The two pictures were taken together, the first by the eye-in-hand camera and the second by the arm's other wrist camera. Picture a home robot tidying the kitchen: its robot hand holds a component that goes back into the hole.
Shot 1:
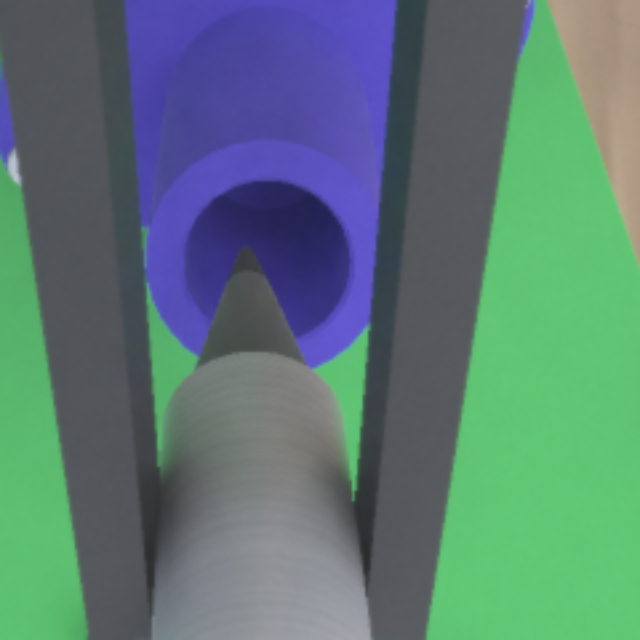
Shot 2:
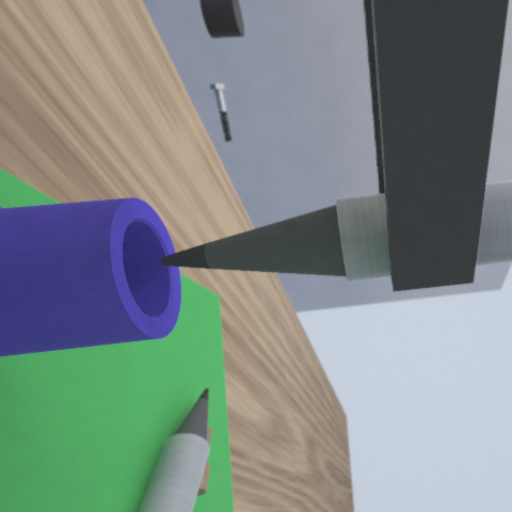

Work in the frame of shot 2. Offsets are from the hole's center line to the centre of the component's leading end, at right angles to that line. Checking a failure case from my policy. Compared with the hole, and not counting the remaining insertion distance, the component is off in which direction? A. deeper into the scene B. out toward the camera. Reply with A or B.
B
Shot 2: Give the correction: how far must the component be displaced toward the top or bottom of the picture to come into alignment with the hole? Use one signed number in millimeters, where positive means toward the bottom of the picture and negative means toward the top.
+1.5 mm
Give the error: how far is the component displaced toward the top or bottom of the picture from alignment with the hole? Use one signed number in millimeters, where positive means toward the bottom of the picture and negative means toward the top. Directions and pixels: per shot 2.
-1.5 mm
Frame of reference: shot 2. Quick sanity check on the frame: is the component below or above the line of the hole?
Above
